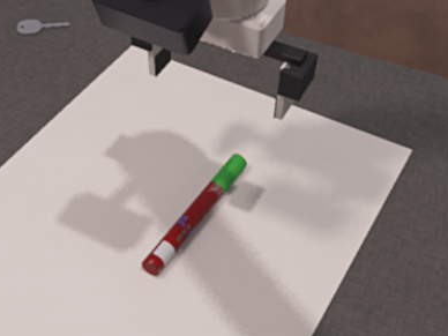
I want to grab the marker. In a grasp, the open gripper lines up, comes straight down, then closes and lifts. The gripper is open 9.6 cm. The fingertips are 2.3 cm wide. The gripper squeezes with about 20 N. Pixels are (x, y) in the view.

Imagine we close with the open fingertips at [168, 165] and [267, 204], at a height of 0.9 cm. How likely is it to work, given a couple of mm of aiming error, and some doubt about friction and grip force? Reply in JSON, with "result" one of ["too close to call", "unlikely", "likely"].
{"result": "too close to call"}
